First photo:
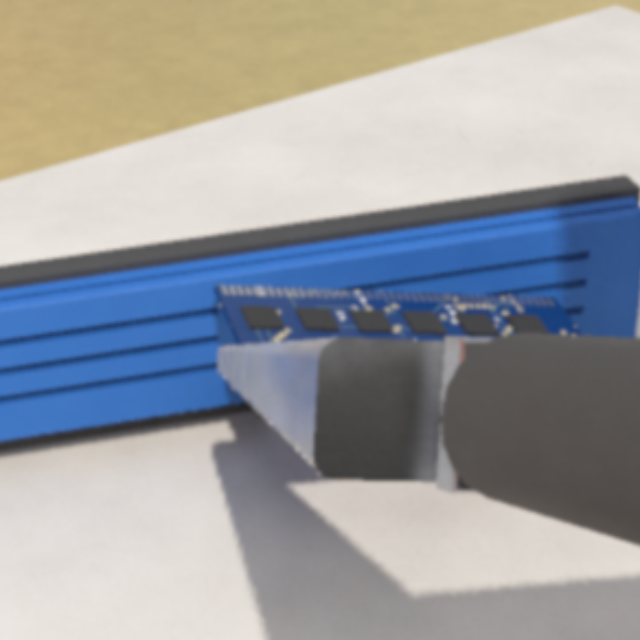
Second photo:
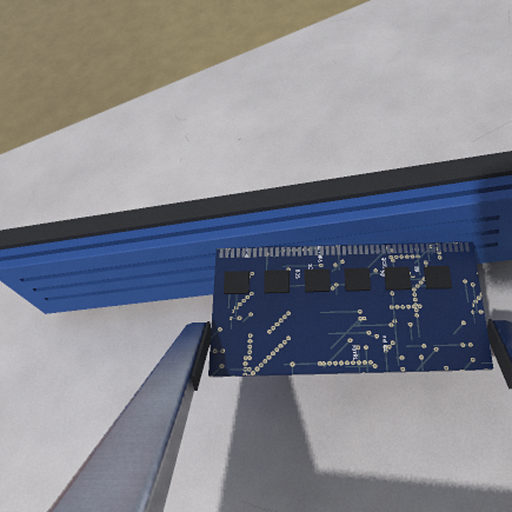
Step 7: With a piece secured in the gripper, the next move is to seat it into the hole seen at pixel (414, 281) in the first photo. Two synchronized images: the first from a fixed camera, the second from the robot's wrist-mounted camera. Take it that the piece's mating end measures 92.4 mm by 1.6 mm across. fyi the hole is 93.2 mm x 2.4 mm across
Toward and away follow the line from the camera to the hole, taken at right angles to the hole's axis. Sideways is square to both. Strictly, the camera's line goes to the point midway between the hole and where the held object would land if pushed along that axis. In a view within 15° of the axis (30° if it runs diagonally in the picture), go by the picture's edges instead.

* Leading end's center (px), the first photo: (388, 293)
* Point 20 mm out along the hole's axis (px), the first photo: (443, 319)
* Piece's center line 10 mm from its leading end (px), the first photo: (402, 316)
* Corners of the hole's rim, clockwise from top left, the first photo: (241, 303), (583, 251), (582, 260), (241, 311)
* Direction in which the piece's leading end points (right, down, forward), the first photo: [-0.20, -0.60, 0.78]
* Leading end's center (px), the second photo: (344, 245)
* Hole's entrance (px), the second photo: (365, 235)
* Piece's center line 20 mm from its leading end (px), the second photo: (346, 296)
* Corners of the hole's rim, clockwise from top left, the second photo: (246, 248), (495, 215), (494, 220), (248, 252)
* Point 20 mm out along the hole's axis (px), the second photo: (367, 282)
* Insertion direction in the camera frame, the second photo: [0.01, -0.85, 0.53]
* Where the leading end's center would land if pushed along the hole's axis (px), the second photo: (344, 238)
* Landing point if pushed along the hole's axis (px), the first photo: (384, 287)

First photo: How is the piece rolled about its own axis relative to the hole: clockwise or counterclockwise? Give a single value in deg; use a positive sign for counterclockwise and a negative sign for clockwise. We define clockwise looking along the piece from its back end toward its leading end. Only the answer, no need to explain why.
-13

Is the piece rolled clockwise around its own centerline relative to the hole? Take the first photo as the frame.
Yes

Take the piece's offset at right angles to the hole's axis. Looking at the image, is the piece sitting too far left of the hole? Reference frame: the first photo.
Yes

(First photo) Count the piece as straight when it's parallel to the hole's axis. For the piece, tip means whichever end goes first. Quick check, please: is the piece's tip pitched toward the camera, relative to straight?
Yes

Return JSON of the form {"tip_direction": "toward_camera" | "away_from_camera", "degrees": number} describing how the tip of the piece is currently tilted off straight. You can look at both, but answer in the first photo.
{"tip_direction": "toward_camera", "degrees": 6}

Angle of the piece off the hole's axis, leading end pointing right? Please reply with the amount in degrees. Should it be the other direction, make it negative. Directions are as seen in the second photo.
-2
